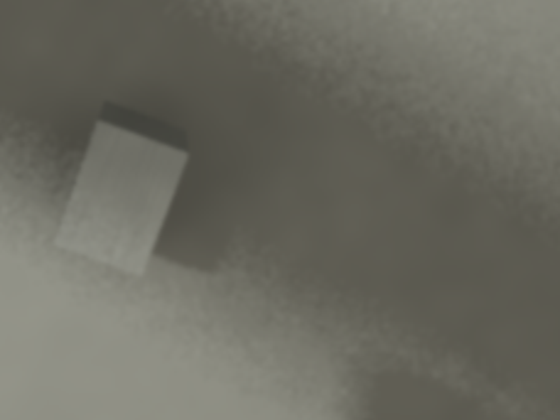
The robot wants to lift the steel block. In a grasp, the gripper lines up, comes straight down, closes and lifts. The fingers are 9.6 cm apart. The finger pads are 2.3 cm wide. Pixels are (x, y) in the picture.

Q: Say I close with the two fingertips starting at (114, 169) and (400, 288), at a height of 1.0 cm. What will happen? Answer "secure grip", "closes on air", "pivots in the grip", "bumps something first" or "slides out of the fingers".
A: bumps something first
